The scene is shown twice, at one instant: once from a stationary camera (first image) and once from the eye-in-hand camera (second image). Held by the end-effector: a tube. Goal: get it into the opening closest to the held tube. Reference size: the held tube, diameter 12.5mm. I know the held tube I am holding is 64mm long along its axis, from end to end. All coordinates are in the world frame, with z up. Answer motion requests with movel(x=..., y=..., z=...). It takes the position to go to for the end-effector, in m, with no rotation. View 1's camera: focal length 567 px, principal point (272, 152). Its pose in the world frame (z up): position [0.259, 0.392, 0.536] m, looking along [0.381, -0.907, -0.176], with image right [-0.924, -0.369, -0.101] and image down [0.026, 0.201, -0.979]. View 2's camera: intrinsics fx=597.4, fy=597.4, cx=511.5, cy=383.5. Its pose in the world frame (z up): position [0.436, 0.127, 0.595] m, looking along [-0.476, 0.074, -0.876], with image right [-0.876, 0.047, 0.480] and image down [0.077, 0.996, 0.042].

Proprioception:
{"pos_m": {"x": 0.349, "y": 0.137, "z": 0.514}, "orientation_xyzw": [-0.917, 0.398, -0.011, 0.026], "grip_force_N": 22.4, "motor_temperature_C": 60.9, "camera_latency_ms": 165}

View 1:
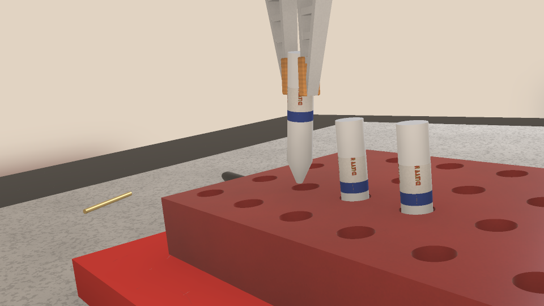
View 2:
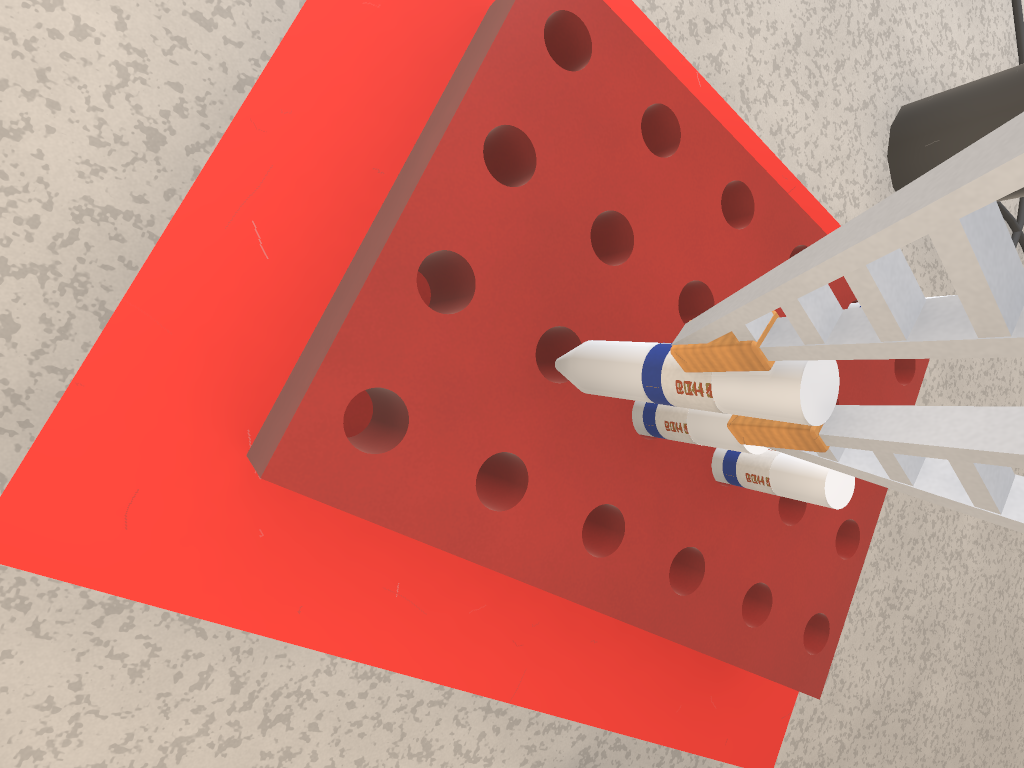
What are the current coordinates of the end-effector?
{"x": 0.349, "y": 0.137, "z": 0.514}
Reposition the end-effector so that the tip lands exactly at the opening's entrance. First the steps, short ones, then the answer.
Now at {"x": 0.349, "y": 0.137, "z": 0.514}
Move by {"x": -0.002, "y": -0.002, "z": -0.003}
x: 0.349 - 0.002 = 0.347
y: 0.137 - 0.002 = 0.135
z: 0.514 - 0.003 = 0.511
=> movel(x=0.347, y=0.135, z=0.511)
